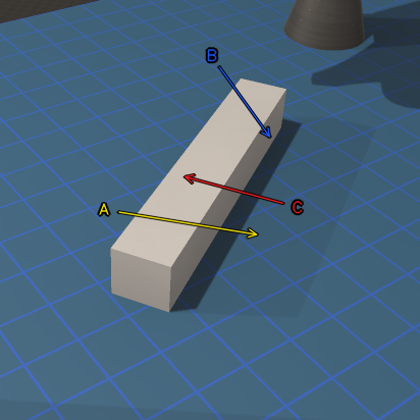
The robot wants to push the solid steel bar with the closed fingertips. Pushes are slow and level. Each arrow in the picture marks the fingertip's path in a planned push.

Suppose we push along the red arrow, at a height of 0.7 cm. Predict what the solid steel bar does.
It slides, and turns counterclockwise by about 15° (seen from above).
